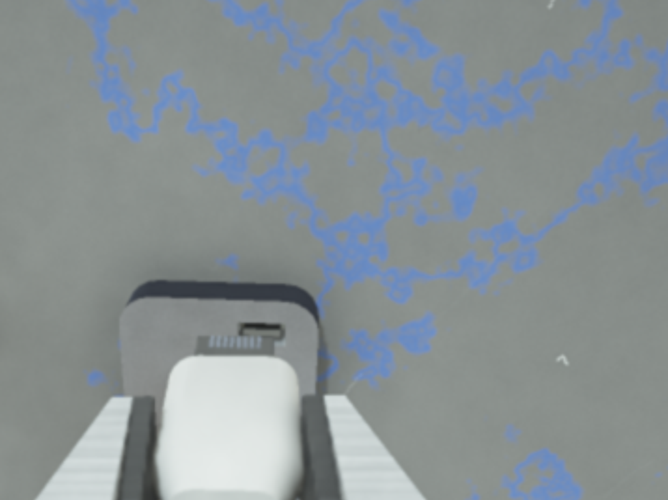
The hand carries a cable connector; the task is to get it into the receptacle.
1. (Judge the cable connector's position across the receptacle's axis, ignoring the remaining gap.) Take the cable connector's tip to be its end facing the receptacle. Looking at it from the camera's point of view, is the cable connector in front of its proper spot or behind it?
front
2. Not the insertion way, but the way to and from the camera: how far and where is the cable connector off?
31.2 mm too close to the camera
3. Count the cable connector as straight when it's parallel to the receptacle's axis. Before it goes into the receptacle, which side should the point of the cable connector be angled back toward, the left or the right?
It should be angled back toward the right.
